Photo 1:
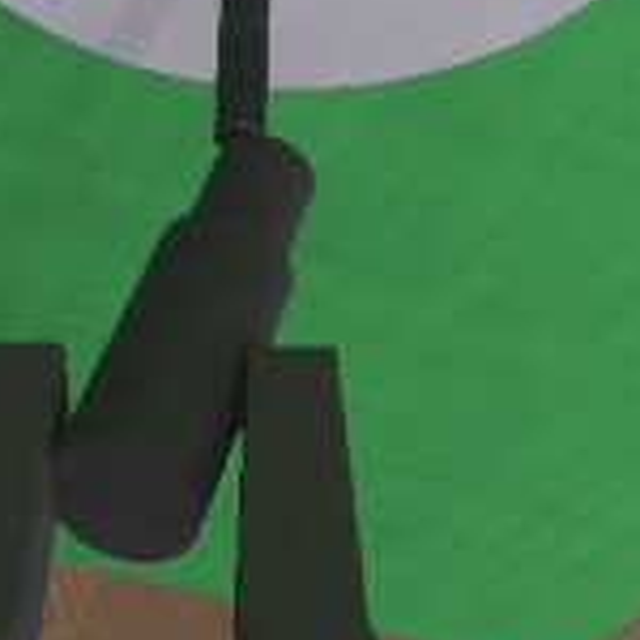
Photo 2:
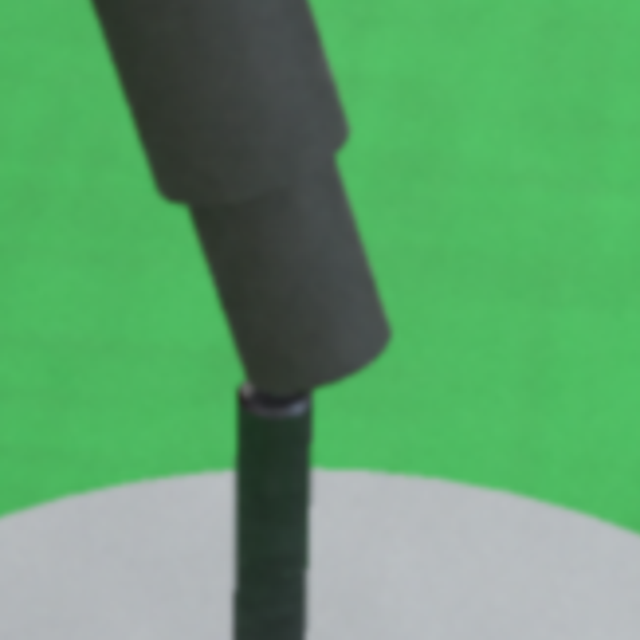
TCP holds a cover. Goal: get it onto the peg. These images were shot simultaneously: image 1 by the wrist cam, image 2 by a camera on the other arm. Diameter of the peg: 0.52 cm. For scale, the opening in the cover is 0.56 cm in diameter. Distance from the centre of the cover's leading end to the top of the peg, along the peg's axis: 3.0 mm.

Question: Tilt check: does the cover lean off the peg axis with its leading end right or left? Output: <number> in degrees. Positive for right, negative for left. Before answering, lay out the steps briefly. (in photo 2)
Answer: Leading end at (319, 357)
20 mm back along its center line: (226, 79)
If it were straight, that would be at (328, 93)
The difference has a component of 102.0 px left
At about 16.14 px/mm, that's 102.0 / 16.14 = 6.3 mm
Its tail end leans asin(6.3 / 20) = 18° that way, so its leading end points right
Answer: 18

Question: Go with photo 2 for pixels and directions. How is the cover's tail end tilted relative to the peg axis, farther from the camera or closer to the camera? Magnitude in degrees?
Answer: Farther, 11°

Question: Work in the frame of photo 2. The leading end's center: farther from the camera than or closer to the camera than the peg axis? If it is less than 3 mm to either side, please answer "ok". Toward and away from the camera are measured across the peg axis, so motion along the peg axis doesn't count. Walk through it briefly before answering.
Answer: Photo 2: leading end at (319, 357), peg at (275, 389)
Photo 1: leading end at (265, 175), peg at (240, 141)
Let g be the gap along the axis, d the offset away from photo 2's camera, and s the offset to the right in photo 2
s ≈ 2.8 mm
In photo 2 it looks 2.1 mm out along the axis: 0.81 g + 0.59 d = 2.1
In photo 1 it looks 3.2 mm out along the axis: 0.78 g - 0.59 d + 0.19 s = 3.2
Solving: g = 3.0 mm, d = -0.6 mm
Answer: ok
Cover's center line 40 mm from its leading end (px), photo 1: (136, 468)
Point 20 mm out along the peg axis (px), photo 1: (234, 317)
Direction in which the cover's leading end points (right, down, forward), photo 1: [0.25, -0.53, 0.81]
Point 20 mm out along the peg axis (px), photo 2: (281, 129)
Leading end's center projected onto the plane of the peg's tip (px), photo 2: (318, 394)
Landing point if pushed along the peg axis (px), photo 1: (266, 151)

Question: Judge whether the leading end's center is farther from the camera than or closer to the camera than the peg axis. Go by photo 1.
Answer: Farther

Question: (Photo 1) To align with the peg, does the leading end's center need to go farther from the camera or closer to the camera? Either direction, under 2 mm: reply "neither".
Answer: neither
